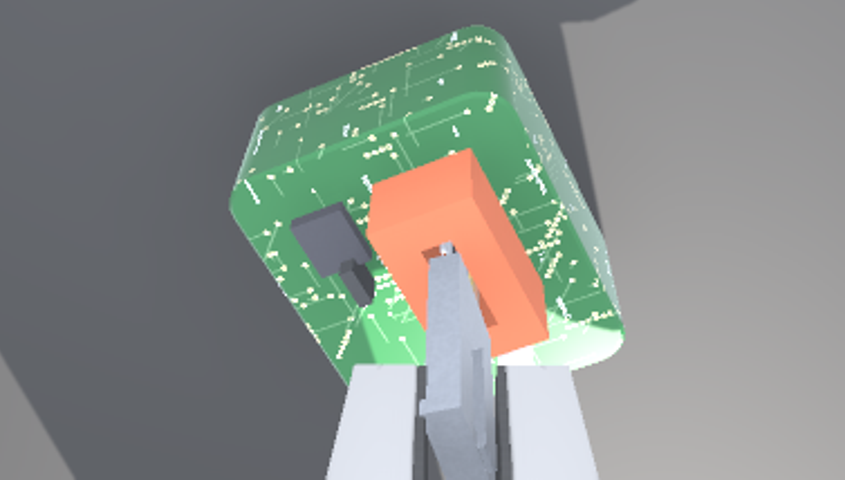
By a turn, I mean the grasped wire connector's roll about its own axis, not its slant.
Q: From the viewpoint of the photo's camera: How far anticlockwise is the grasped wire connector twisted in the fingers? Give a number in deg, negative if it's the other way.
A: 16
